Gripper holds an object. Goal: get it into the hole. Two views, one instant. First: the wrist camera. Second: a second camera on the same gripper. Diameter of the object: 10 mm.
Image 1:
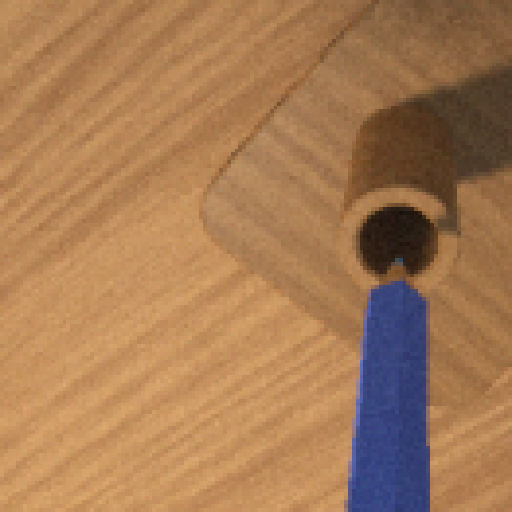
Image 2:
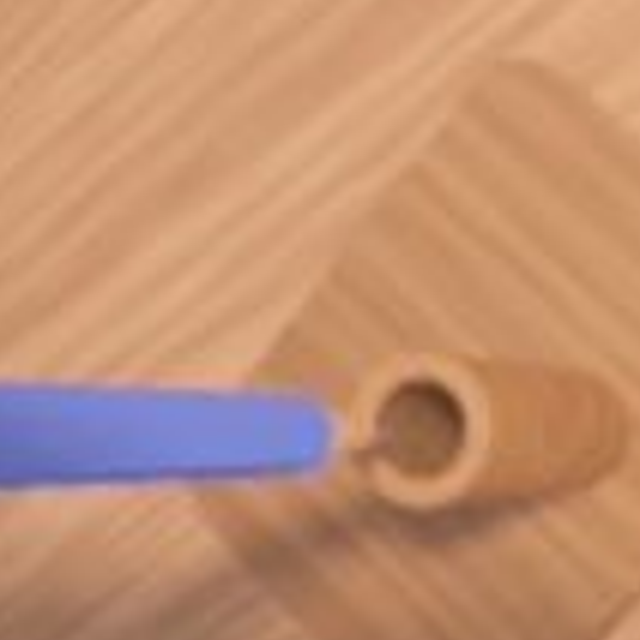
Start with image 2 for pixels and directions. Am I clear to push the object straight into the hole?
Yes. It's lined up and straight, so slide it straight in.
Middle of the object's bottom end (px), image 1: [397, 260]
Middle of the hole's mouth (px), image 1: [398, 243]
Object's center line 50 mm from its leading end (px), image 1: [391, 401]
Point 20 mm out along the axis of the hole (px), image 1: [396, 288]
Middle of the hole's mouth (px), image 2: [416, 429]
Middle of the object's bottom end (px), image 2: [382, 434]
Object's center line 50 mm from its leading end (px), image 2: [141, 435]
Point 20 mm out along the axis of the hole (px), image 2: [342, 428]
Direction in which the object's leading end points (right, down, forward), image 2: [0.32, -0.01, 0.95]
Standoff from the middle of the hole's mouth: 9.7 mm
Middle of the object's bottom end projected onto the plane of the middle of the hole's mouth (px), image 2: [416, 434]
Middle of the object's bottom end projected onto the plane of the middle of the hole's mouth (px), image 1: [398, 239]
